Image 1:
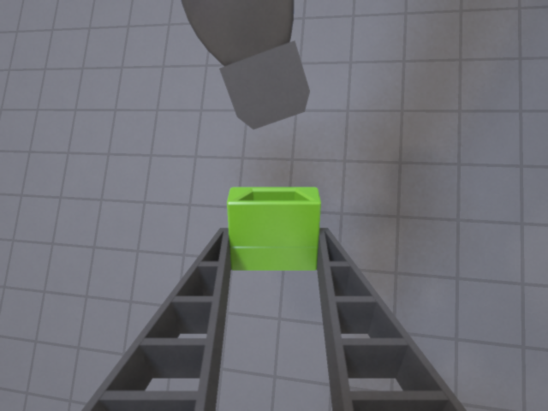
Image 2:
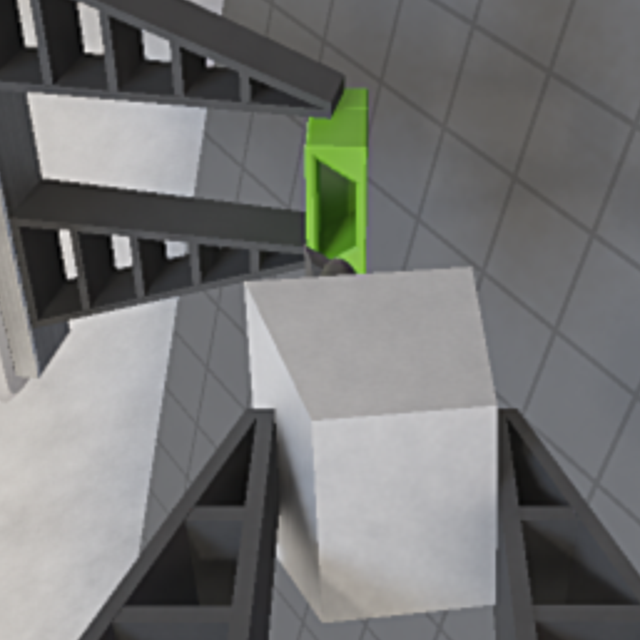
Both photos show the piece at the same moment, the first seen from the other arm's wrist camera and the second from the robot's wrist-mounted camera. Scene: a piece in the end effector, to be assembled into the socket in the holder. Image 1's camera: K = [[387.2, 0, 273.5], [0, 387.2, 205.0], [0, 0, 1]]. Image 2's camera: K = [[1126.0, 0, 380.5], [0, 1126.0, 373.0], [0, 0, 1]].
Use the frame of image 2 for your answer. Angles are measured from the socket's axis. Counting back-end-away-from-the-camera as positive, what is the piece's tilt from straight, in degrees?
-20 degrees

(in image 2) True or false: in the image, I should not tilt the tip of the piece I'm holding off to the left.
True

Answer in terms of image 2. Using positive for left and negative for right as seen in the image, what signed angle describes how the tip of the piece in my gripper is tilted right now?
7°

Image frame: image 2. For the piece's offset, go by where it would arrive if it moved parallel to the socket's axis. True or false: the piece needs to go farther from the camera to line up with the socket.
False
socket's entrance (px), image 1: (274, 194)
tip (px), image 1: (278, 119)
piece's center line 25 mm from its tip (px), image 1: (245, 19)
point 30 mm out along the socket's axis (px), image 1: (274, 88)
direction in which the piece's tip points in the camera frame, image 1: [0.32, 0.89, 0.31]
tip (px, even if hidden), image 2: (321, 296)
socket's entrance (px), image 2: (336, 216)
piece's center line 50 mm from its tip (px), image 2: (365, 409)
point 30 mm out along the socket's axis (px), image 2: (330, 317)
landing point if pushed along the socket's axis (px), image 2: (326, 222)
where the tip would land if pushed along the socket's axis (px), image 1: (278, 197)

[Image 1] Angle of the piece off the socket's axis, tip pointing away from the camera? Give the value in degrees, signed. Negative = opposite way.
-9

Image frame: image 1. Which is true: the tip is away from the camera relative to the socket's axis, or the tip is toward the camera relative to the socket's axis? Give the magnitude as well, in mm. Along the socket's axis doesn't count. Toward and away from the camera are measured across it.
toward, 1.7 mm

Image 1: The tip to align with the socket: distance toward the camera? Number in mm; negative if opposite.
-1.7
